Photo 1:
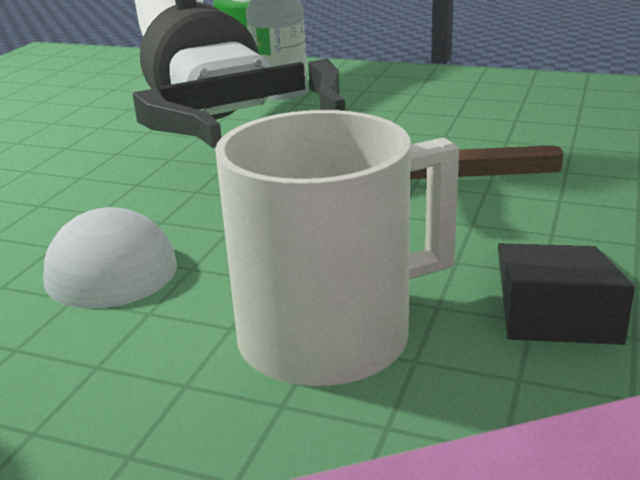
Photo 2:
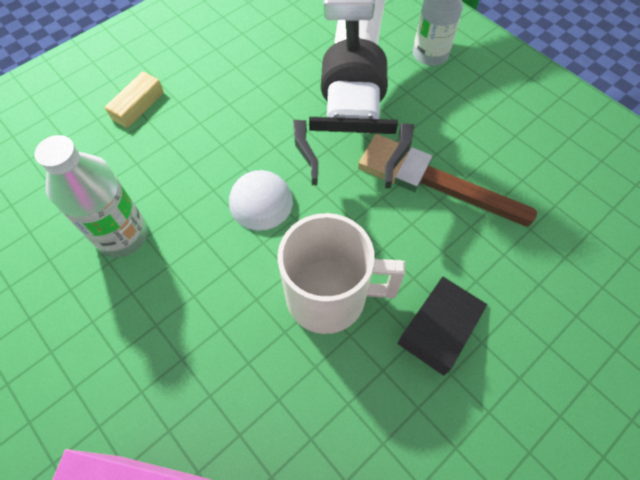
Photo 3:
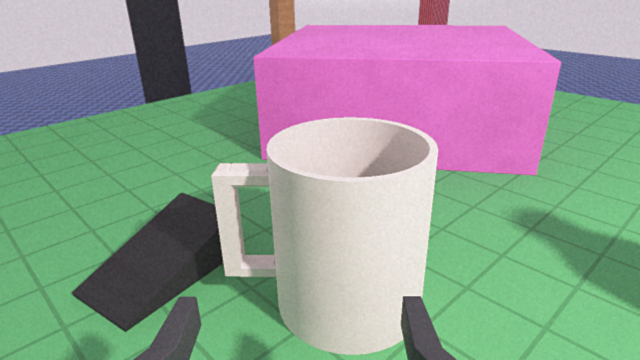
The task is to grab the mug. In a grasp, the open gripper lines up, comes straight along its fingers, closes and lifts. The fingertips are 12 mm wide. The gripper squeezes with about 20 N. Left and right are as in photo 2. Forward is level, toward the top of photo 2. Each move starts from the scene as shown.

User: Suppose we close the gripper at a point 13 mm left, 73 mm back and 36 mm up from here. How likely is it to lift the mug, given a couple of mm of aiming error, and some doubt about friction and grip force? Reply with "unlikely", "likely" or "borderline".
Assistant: unlikely

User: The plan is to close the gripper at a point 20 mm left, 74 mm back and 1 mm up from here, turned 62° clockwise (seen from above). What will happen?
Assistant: A finger hits the mug on the way in.

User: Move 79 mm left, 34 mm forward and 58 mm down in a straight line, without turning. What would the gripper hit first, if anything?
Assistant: The dome
